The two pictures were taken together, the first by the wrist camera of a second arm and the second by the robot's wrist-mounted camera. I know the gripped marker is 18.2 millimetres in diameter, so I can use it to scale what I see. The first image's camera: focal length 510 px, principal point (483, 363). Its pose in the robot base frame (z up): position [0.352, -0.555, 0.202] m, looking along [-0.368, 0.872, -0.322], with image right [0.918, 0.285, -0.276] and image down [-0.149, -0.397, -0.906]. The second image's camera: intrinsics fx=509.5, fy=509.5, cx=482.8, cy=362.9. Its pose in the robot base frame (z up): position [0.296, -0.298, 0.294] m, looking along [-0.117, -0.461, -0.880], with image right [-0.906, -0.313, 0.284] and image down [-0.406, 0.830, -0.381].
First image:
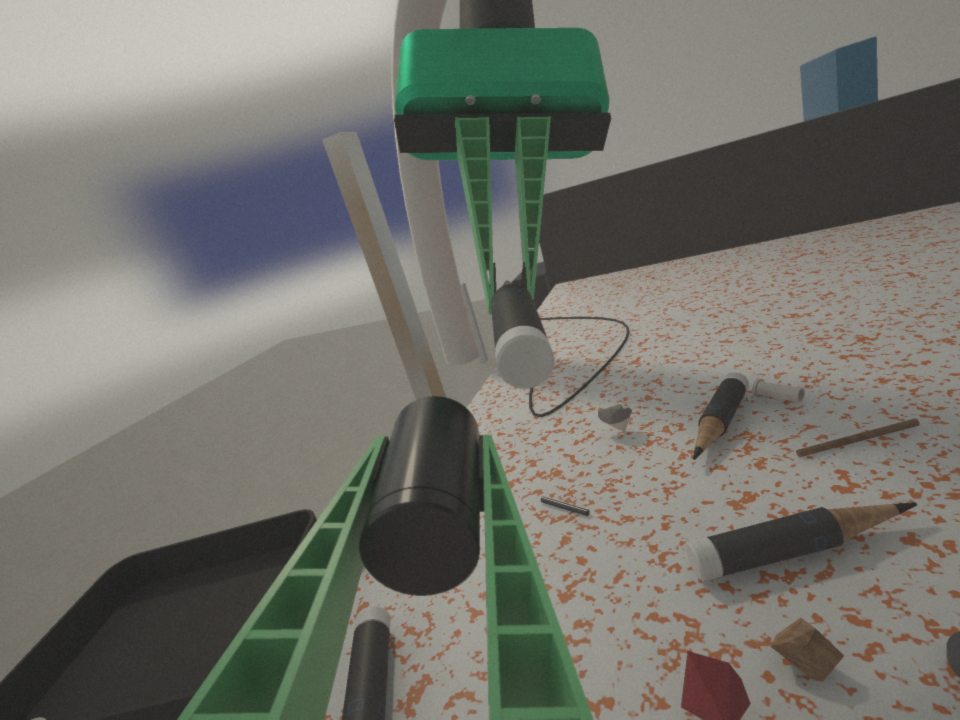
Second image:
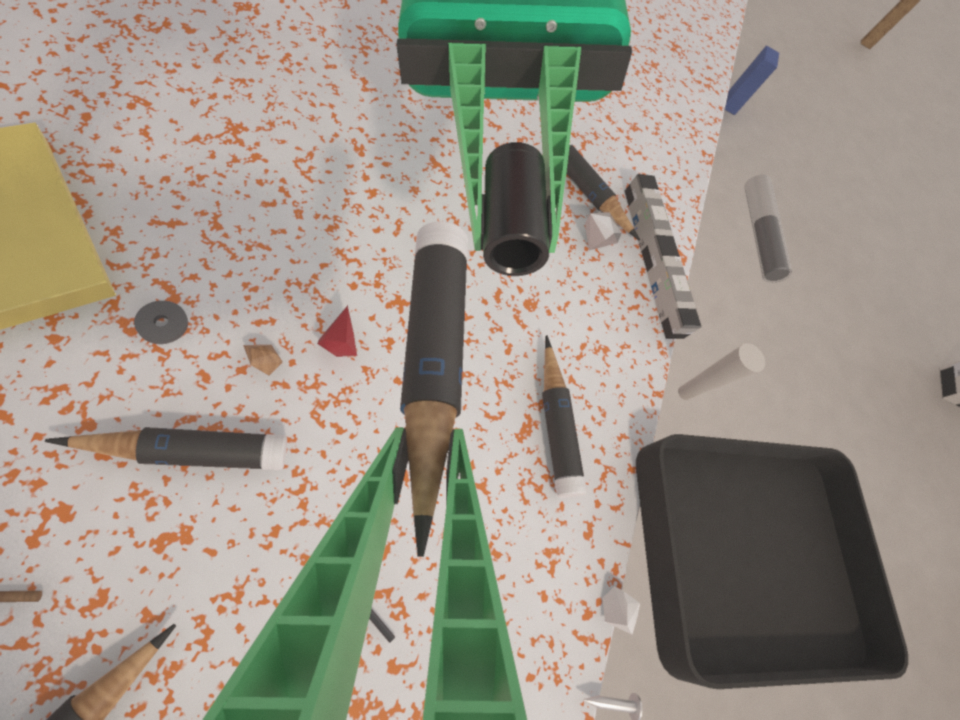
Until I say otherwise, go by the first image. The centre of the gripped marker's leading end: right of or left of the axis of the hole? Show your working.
Leading end at (525, 363), hole at (436, 433)
Gap along the axis ≈ 8.0 mm
Pushed straight in, it lands at (528, 373)
Its miss has a component of 92.6 px right
Scale that way ≈ 3.32 px/mm
Offset = 92.6 / 3.32 = 27.9 mm
Answer: right

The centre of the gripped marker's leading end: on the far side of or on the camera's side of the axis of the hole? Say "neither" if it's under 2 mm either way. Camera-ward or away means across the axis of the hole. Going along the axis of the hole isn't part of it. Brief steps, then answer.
The first image: leading end at (525, 363), hole at (436, 433)
The second image: leading end at (442, 237), hole at (516, 257)
Let g be the gap along the axis, d the offset away from the first image's camera, and s the offset to the right in the first image
s ≈ 27.9 mm
In the first image it looks 24.8 mm out along the axis: 0.51 g - 0.85 d + 0.15 s = 24.8
In the second image it looks -7.6 mm out along the axis: 0.78 g + 0.62 d - 0.06 s = -7.6
Solving: g = 7.9 mm, d = -19.5 mm
Answer: camera's side
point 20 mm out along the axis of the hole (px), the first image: (440, 404)
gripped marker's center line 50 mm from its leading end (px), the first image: (514, 315)
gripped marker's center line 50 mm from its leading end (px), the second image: (433, 362)
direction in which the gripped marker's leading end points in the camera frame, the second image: [0.02, -0.89, 0.45]
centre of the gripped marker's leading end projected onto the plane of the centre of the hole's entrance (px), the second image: (443, 220)

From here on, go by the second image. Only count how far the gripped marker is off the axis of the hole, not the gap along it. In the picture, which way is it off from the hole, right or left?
left
